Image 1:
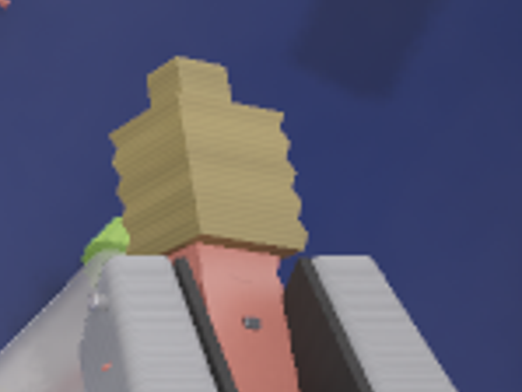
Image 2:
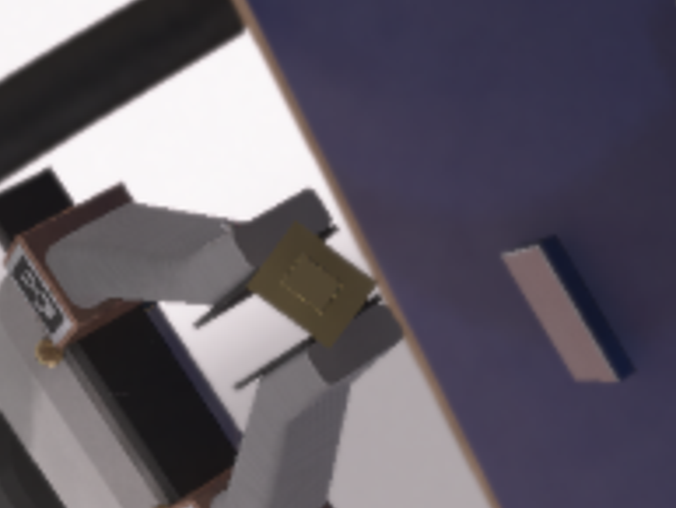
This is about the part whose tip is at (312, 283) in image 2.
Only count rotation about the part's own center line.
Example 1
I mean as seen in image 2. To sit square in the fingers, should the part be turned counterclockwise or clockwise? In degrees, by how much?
clockwise, 20.9°

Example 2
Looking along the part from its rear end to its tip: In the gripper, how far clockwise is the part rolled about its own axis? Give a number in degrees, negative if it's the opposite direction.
20.9

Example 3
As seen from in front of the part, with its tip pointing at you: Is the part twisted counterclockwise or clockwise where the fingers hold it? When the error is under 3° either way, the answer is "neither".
counterclockwise
